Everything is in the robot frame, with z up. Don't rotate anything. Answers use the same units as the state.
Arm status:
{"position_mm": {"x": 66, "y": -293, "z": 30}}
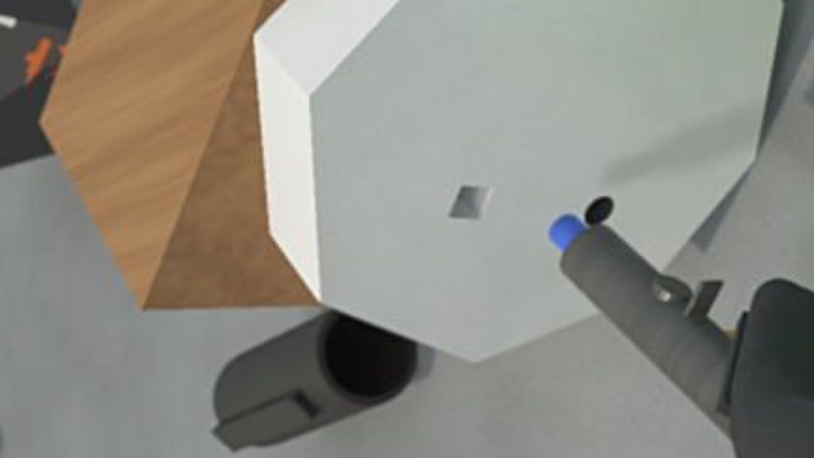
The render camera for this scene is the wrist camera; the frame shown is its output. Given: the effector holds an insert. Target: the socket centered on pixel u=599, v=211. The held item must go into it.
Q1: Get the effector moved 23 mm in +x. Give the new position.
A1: {"x": 89, "y": -293, "z": 30}
